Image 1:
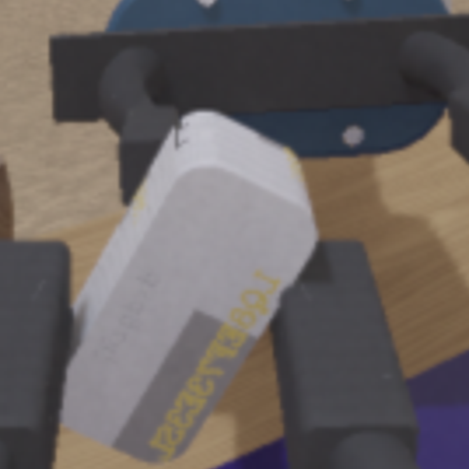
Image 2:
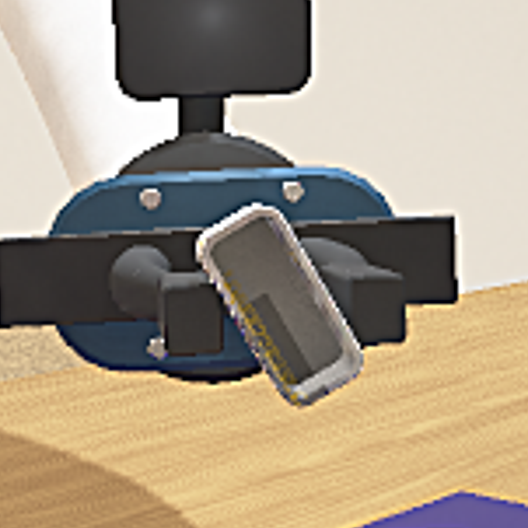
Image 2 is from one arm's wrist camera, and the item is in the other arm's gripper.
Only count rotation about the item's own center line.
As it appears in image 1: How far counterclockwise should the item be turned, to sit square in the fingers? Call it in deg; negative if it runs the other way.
28
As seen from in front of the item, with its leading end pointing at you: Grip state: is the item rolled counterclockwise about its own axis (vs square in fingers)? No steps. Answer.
Yes
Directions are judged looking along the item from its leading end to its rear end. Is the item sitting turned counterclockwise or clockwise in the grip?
Counterclockwise
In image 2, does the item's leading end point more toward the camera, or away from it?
Toward
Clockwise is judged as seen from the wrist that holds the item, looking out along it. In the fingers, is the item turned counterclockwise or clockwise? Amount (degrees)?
Clockwise, 28°
